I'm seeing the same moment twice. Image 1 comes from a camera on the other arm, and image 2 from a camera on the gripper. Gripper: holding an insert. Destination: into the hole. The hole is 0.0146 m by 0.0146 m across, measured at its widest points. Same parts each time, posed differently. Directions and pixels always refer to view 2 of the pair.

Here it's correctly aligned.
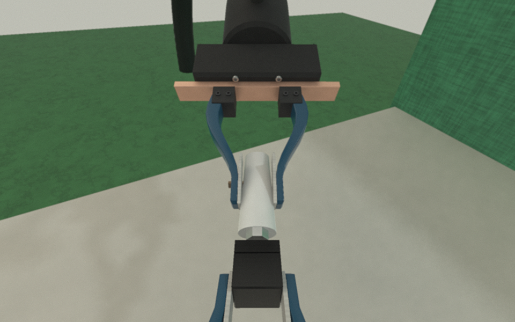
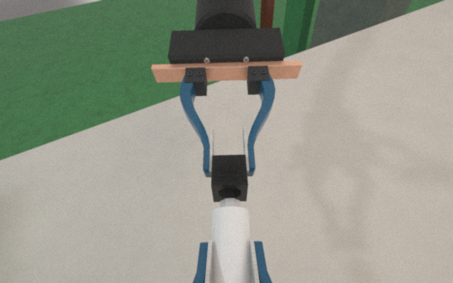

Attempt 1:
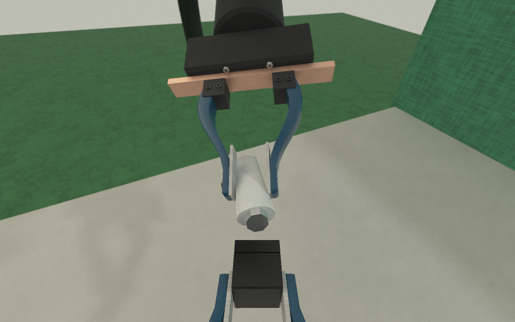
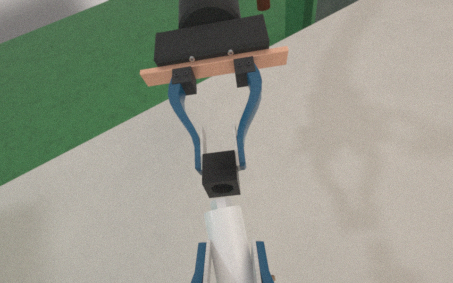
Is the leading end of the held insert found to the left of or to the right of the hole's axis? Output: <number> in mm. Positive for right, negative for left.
-1.5

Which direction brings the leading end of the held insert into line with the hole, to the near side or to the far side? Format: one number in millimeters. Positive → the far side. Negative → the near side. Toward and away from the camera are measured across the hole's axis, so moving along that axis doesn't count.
9.5
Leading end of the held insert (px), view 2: (220, 200)

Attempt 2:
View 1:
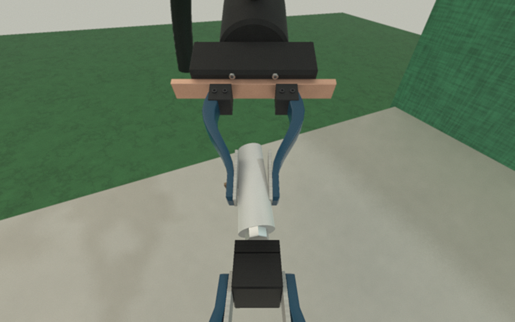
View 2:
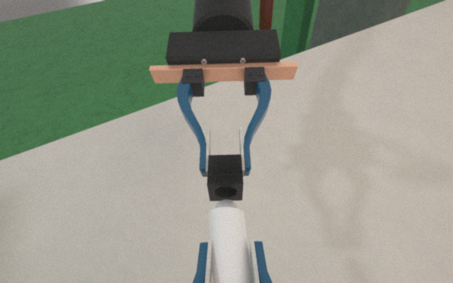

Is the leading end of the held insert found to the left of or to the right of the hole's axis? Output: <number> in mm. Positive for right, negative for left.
0.0

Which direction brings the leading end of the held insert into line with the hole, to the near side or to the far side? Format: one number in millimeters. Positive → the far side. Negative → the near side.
-1.6
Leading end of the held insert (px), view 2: (225, 205)

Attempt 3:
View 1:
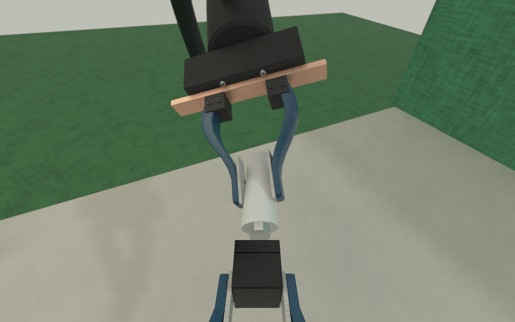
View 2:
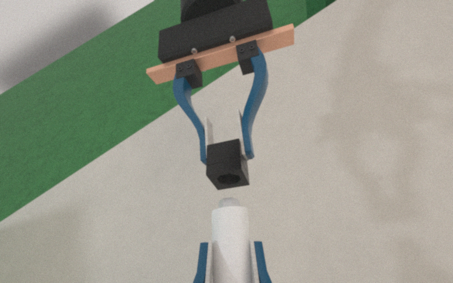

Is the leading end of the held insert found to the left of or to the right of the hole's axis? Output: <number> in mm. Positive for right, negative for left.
-0.2

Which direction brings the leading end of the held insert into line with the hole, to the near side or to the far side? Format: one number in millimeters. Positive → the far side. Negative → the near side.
-4.5
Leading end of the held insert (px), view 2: (229, 201)
